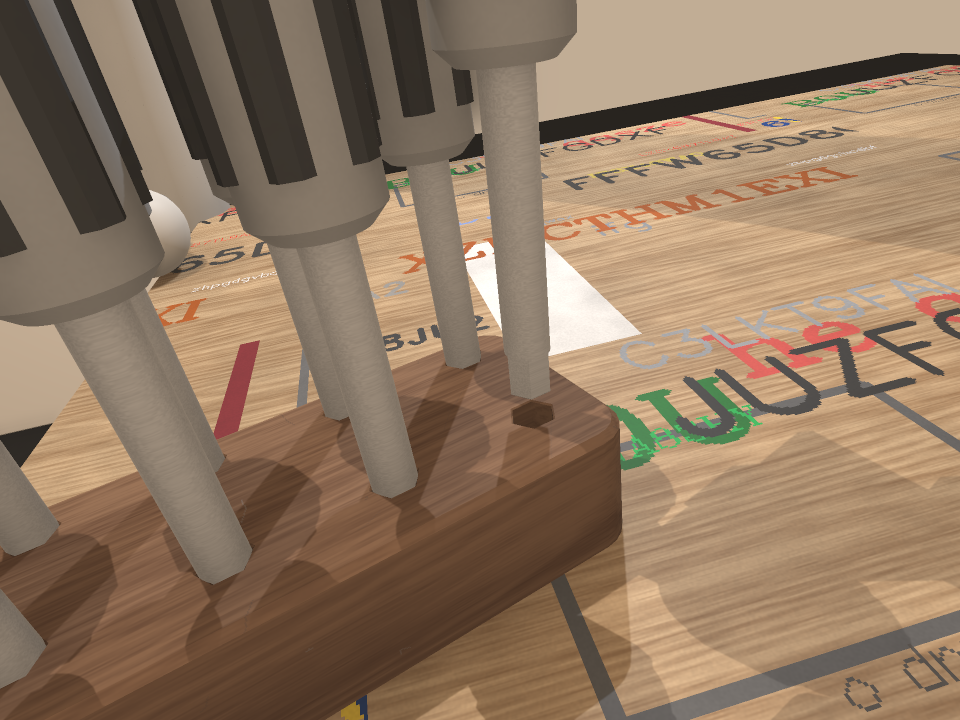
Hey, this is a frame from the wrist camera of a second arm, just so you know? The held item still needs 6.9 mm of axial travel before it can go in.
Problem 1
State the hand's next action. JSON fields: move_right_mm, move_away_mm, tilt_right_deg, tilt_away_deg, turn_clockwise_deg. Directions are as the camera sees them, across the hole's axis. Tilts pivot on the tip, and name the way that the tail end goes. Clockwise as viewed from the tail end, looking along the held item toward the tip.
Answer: {"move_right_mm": -0.2, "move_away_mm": 0.1, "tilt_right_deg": -2, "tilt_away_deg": 2, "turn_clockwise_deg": 0}
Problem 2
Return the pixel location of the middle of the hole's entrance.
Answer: x=532, y=413
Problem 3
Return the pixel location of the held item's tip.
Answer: x=530, y=388
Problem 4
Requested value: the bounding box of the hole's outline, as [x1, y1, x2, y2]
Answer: [512, 401, 553, 427]
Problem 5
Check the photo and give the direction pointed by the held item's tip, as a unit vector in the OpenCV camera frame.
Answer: [0.11, 0.84, 0.53]
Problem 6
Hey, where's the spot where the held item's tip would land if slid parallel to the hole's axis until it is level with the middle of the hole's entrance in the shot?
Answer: x=533, y=414
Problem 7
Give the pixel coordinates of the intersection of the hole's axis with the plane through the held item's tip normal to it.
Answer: x=529, y=388
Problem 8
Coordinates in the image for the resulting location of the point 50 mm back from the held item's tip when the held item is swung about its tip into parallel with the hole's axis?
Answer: x=501, y=148
